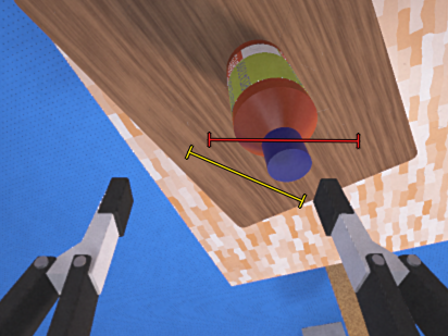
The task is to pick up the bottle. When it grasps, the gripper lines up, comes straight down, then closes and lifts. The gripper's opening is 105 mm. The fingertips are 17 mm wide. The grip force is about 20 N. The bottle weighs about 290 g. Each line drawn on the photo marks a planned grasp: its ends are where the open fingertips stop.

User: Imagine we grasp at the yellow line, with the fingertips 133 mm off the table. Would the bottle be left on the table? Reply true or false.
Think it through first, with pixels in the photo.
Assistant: Open fingertips: [189, 152] and [302, 201]
Way in: clear.
Between the pads: nothing. They close 16 mm to the side of it.
Answer: true
